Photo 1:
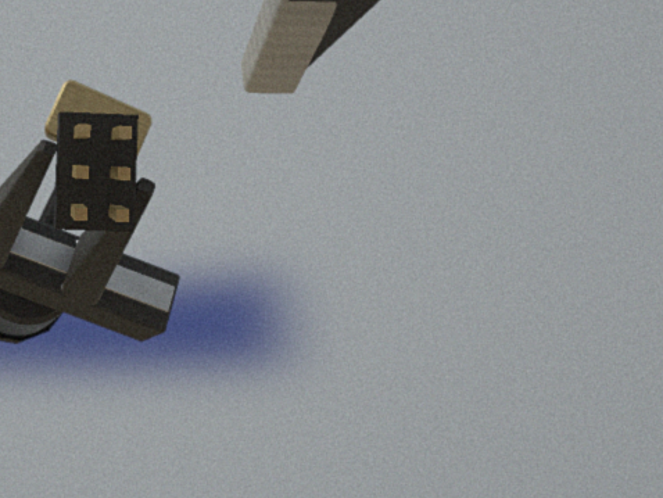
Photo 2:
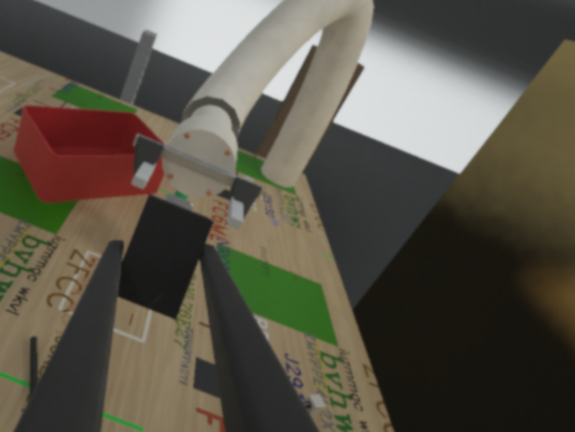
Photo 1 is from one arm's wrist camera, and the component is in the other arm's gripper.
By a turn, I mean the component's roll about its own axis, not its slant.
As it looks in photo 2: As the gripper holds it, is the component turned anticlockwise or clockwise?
clockwise

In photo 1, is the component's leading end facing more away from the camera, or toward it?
toward
